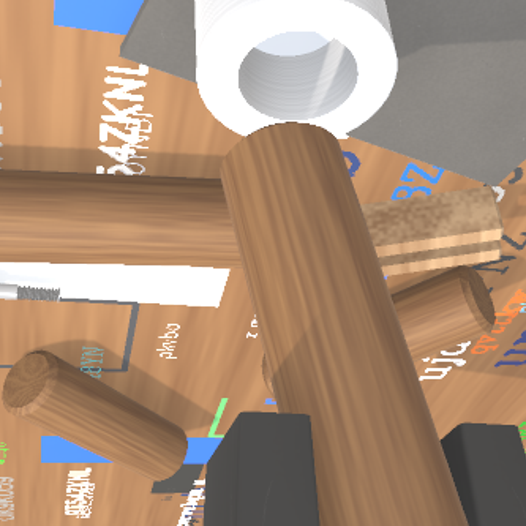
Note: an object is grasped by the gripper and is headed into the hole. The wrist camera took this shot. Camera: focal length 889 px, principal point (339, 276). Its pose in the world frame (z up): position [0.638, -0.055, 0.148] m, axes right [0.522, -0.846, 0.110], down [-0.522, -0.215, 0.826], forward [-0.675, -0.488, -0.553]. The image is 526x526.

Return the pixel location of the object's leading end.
(278, 156)
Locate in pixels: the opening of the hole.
(298, 78)
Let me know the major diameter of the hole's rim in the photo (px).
121
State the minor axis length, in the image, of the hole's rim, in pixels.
89
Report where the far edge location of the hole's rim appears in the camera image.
(302, 120)
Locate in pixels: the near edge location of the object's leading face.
(275, 123)
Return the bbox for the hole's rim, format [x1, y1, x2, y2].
[237, 30, 358, 120]
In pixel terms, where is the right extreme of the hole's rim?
(358, 72)
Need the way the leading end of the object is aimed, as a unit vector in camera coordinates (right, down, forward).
[-0.26, -0.83, 0.49]
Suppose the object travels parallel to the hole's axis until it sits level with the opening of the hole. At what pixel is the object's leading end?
(273, 96)
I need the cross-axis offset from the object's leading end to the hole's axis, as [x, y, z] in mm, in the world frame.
[5.4, -1.9, 0.0]
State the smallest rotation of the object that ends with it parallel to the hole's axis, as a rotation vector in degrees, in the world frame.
[-9, -2, 0]
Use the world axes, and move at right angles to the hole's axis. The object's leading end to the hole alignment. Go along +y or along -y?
-y
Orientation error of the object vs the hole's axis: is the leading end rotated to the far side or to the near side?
near side
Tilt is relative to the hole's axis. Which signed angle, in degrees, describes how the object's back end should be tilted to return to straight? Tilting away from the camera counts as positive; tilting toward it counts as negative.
-4°
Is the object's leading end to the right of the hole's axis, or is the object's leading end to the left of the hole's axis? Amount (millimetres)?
5 mm left
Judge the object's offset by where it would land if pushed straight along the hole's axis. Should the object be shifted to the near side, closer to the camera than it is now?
Yes
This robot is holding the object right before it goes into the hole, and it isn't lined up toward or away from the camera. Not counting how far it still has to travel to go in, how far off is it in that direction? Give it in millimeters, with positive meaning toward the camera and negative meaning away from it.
-3 mm
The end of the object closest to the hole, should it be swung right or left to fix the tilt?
It should be swung right.
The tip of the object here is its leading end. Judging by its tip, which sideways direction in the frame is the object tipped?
Left
